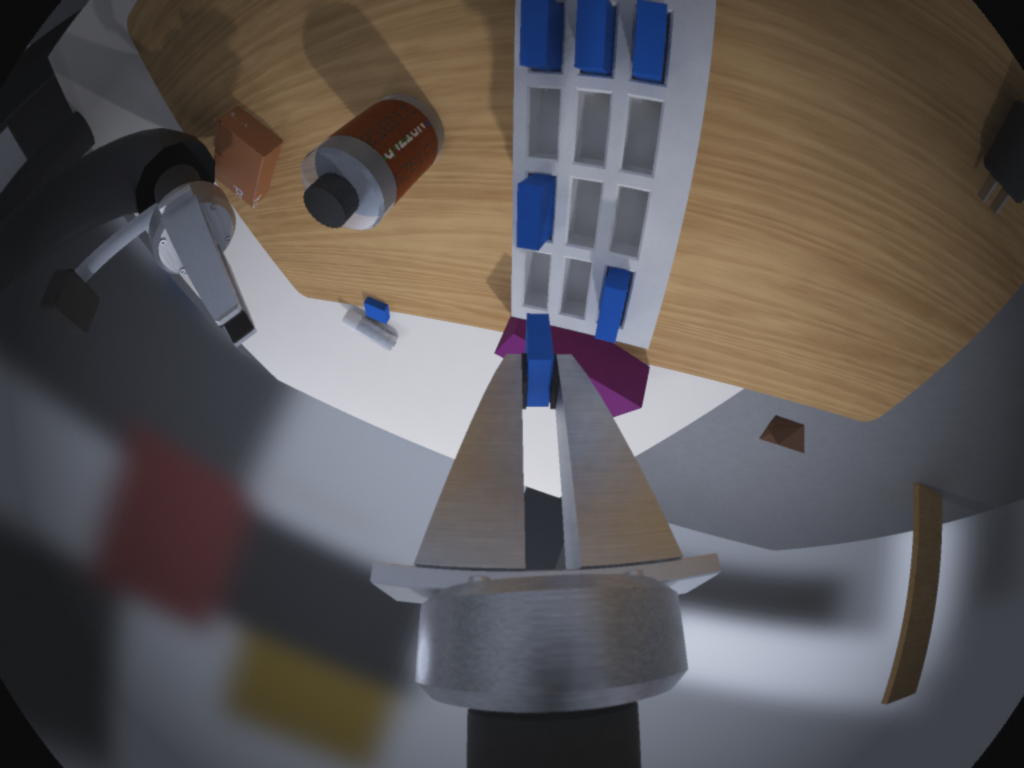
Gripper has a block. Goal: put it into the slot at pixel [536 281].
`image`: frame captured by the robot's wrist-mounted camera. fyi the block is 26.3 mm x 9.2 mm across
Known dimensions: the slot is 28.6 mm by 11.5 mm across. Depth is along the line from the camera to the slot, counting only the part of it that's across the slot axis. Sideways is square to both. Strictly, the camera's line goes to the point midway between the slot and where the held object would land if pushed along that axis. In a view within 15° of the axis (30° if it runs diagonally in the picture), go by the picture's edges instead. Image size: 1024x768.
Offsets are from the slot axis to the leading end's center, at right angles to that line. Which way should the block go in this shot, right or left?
It should go left.
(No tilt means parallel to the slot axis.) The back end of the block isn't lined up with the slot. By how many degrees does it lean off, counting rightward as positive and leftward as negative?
+19°
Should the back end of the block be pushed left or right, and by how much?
Left, 19°
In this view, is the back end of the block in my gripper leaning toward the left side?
No
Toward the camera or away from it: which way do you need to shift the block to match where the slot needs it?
Toward
